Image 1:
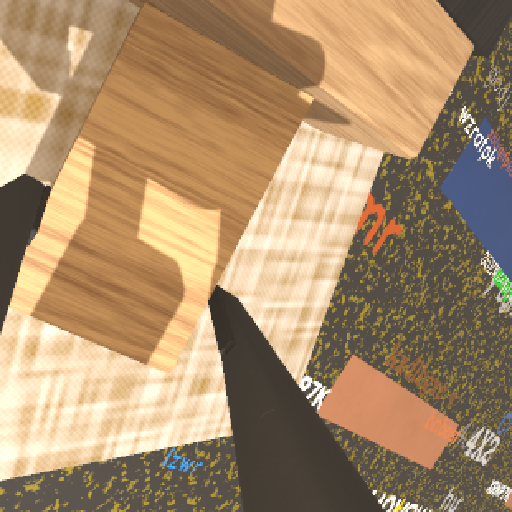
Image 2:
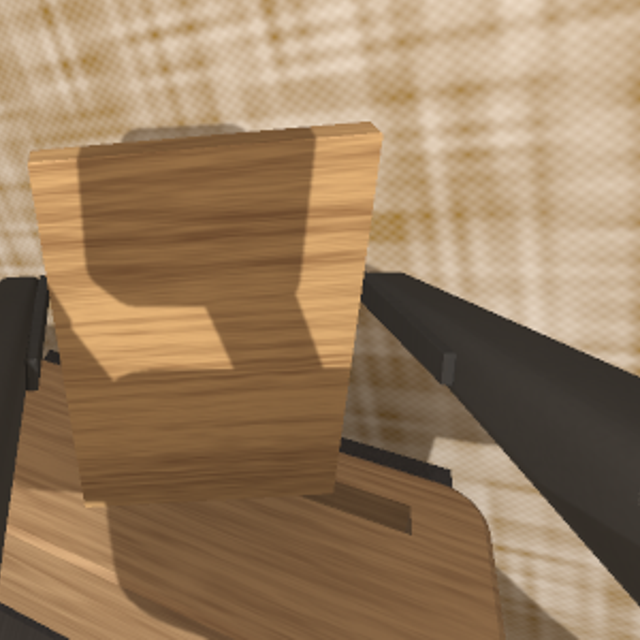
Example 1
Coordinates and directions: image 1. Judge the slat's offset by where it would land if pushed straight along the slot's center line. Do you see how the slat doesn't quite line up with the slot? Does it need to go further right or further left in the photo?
It needs to go further left.
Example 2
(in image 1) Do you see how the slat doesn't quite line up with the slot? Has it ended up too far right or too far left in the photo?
It's ended up too far right.
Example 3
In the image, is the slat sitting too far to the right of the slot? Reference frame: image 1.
Yes
